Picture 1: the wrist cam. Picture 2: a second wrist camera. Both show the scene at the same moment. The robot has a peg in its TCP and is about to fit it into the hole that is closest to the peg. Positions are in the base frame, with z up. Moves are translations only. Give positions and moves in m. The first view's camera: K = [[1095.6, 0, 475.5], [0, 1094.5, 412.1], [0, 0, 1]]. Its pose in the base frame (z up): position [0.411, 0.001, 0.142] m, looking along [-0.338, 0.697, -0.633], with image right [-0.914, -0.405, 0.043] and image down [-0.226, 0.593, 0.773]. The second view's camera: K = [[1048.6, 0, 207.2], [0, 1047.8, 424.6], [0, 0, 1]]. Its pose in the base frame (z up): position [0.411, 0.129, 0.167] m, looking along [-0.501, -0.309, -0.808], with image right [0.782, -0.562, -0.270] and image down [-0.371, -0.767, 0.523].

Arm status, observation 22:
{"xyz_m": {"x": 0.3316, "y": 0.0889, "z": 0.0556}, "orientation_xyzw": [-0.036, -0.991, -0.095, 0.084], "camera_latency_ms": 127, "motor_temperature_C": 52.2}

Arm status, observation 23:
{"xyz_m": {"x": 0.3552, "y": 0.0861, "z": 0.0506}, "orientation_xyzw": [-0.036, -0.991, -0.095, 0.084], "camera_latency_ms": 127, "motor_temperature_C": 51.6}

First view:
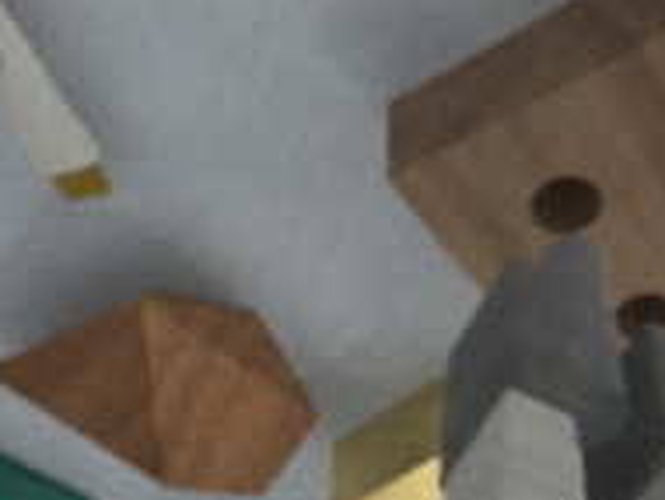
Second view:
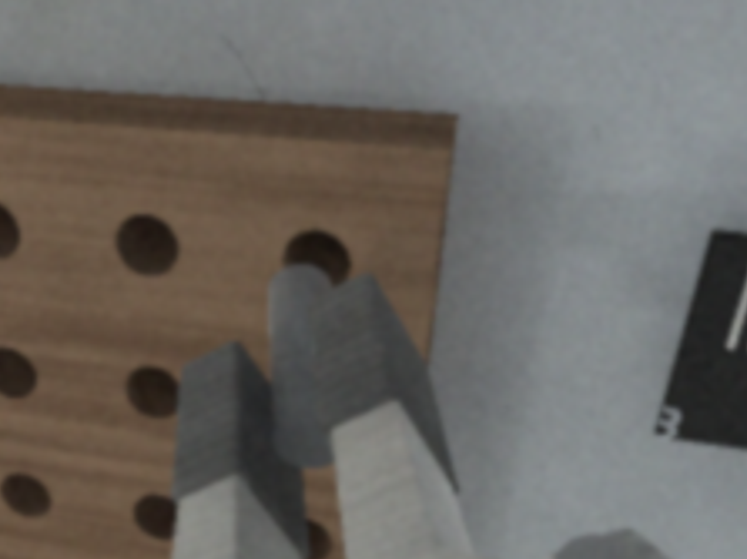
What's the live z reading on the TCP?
0.0506 m
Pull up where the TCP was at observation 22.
{"x": 0.3316, "y": 0.0889, "z": 0.0556}
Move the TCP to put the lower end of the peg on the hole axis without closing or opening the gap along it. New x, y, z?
{"x": 0.3551, "y": 0.0857, "z": 0.0506}
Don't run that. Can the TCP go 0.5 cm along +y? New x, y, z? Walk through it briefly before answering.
Now at {"x": 0.3552, "y": 0.0861, "z": 0.0506}
Move by {"x": 0.0000, "y": 0.0050, "z": 0.0000}
x: 0.3552 + 0.0000 = 0.3552
y: 0.0861 + 0.0050 = 0.0911
z: 0.0506 + 0.0000 = 0.0506
Final answer: {"x": 0.3552, "y": 0.0911, "z": 0.0506}
